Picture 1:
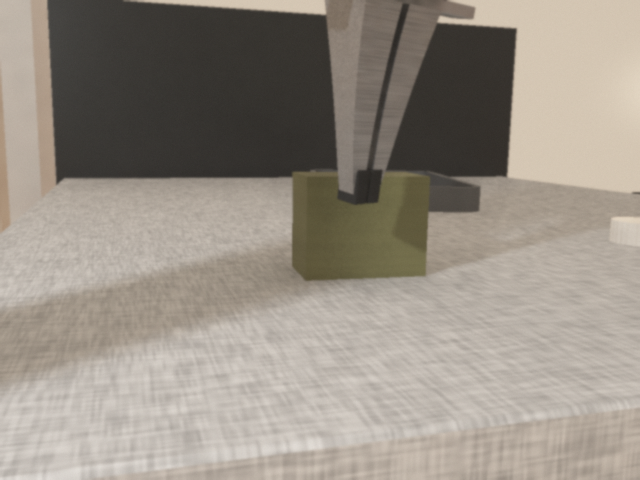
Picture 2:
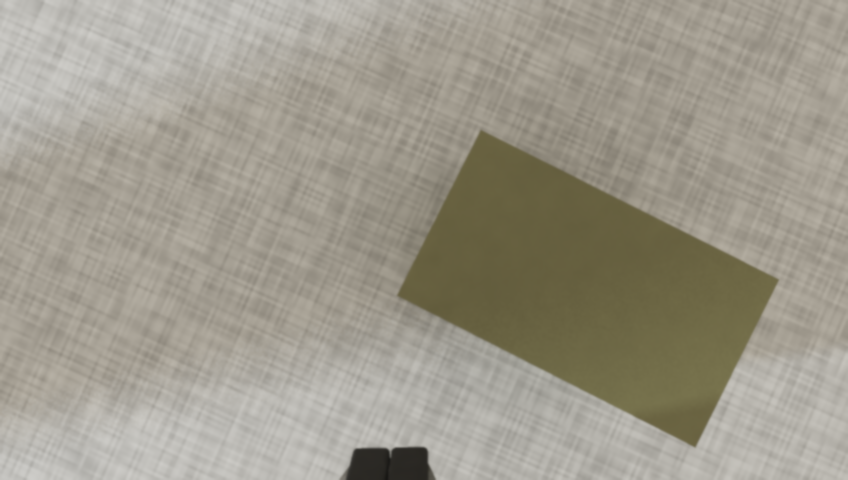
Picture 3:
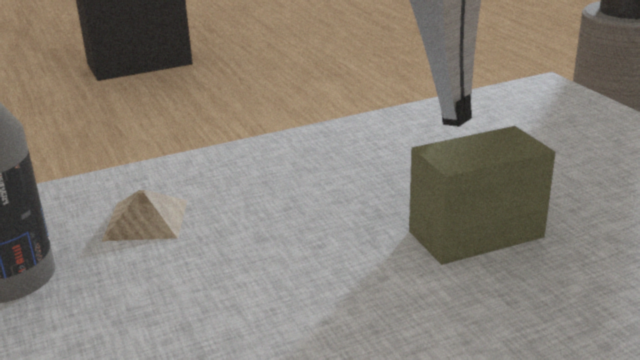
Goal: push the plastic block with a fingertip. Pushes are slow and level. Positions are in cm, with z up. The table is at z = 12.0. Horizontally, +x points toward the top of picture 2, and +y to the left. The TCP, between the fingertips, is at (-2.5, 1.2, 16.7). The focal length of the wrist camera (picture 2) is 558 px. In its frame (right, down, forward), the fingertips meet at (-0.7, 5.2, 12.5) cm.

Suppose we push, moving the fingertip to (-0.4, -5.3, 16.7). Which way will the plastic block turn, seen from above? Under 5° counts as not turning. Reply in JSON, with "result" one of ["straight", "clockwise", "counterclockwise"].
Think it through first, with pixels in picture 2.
The push goes from (391, 473) to (684, 379).
In picture 2, it goes mostly right.
The center of mass is at (556, 280). Projected to the push's height, it's at (575, 284).
The push's line passes below the center of mass.
Pushing right, below the center of mass, turns it counterclockwise.
Answer: {"result": "counterclockwise"}

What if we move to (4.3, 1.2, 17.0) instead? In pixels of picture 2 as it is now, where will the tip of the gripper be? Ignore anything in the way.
(390, 164)

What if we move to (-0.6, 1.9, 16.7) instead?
(362, 387)

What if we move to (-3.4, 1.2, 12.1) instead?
(401, 442)

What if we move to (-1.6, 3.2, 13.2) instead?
(331, 390)
